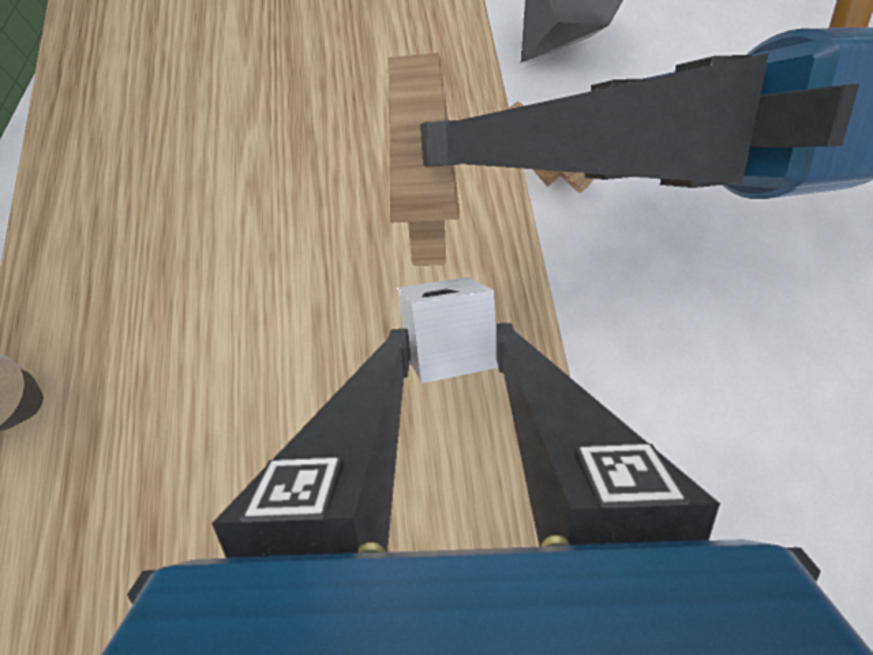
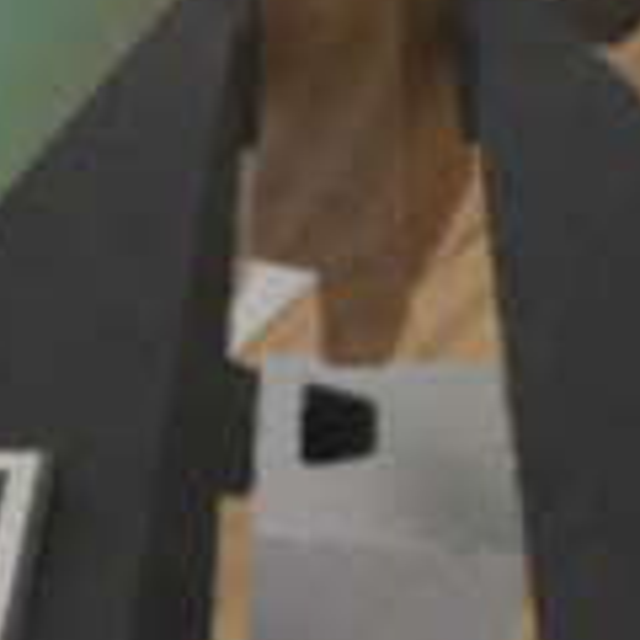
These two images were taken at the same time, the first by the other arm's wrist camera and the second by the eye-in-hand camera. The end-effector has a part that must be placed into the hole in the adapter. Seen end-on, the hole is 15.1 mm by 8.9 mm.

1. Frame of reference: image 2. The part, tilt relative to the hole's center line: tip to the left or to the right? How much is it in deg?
Right, 5 deg
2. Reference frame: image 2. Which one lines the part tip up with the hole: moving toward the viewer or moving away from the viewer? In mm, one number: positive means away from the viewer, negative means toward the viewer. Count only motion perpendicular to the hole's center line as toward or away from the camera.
-1.8
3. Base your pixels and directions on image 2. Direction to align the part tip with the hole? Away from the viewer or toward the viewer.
Toward
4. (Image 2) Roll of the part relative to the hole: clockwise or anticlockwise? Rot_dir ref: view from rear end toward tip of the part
Clockwise
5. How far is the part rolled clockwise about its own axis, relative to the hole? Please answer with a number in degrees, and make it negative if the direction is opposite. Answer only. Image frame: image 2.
20
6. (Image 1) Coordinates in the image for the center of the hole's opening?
[438, 292]
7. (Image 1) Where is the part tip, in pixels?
[430, 263]
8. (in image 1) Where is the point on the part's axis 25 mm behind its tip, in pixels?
[425, 202]
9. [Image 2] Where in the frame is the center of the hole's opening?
[339, 424]
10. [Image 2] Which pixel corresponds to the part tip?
[370, 341]
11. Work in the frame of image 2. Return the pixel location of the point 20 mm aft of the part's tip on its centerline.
[366, 208]
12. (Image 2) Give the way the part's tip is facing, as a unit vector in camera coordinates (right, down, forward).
[0.05, 0.89, 0.45]
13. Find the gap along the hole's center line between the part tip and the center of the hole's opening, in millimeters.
12.3 mm
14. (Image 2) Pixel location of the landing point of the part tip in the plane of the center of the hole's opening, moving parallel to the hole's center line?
[363, 417]
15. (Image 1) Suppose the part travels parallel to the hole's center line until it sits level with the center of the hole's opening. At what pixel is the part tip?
[433, 291]
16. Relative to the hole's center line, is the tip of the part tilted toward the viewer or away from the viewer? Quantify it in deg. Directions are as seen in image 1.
Away, 5 deg
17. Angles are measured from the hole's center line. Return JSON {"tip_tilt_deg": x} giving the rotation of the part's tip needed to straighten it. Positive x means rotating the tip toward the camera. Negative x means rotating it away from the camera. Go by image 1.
{"tip_tilt_deg": 5}
